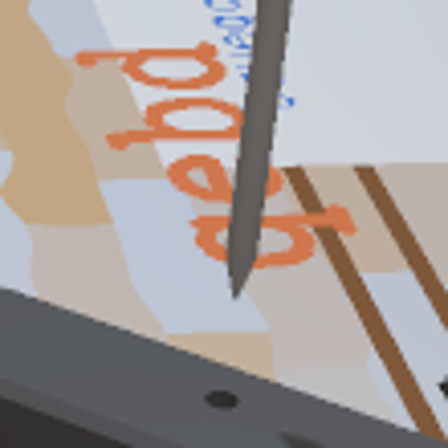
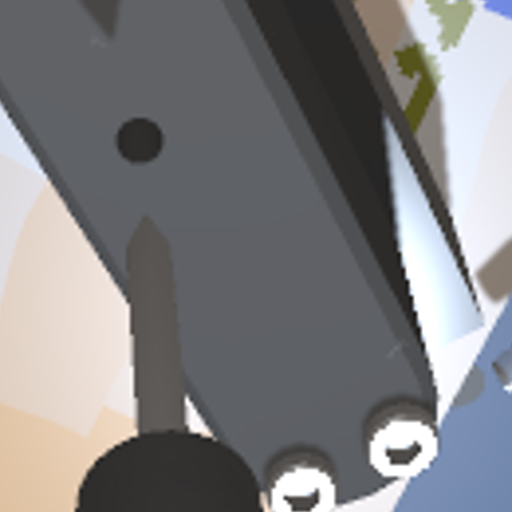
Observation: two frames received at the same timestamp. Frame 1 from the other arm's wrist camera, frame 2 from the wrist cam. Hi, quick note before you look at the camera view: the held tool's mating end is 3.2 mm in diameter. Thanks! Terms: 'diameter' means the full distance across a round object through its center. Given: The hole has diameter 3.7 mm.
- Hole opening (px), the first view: [221, 400]
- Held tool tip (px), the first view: [235, 298]
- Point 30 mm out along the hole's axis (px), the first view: [257, 133]
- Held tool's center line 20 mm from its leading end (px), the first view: [259, 114]
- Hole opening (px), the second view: [139, 141]
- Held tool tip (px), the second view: [145, 218]
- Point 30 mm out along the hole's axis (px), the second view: [156, 354]
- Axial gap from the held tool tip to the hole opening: 12.0 mm
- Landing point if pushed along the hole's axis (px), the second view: [139, 141]
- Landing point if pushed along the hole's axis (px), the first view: [221, 400]
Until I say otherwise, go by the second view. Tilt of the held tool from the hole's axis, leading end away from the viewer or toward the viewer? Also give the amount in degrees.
0°
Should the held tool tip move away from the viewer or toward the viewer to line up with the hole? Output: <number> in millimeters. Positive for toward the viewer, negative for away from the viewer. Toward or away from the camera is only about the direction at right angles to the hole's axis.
0.0
